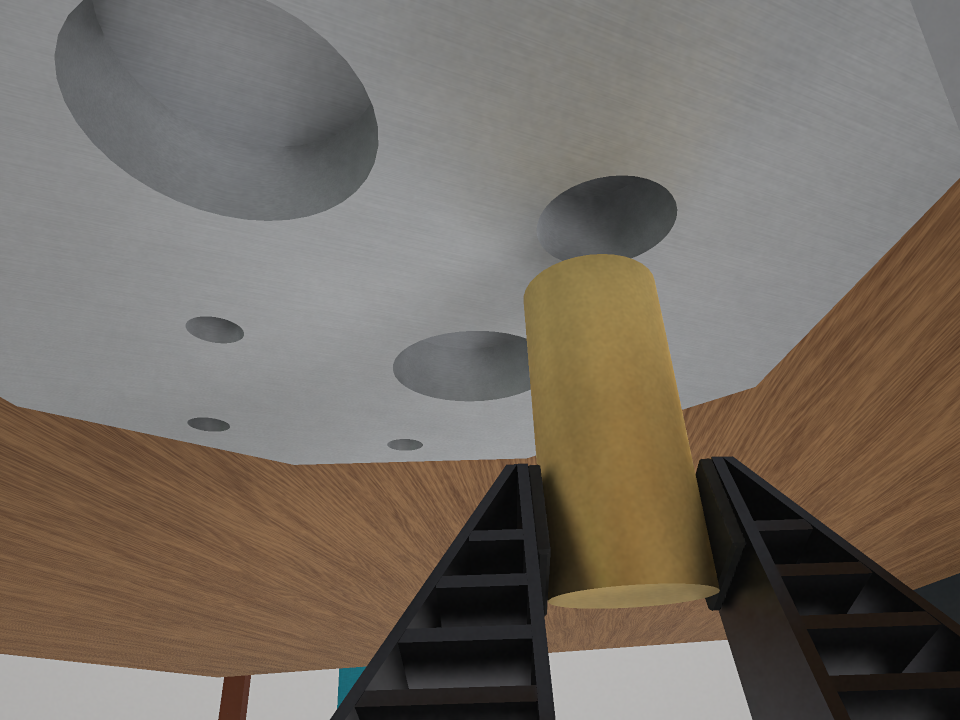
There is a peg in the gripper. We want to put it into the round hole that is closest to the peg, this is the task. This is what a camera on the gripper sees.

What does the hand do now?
Swing the peg's back end 2 deg to the far side, pivoting on its leading end. Shift the peg 4.7 mm right and 8.3 mm to the near side. Then slide it straight in.
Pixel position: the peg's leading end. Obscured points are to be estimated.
(588, 295)
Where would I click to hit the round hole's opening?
(605, 225)
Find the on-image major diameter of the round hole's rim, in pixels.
142
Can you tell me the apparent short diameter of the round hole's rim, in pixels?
86
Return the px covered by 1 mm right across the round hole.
5.9
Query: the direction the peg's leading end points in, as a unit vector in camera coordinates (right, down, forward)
[-0.03, -0.88, 0.48]
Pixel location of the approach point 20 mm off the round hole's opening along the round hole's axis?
(620, 324)
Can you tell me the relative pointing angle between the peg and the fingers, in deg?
23
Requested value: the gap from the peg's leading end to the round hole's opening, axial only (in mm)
8.5
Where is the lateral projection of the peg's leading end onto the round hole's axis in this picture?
(611, 265)
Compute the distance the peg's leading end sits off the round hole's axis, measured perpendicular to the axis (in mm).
9.5
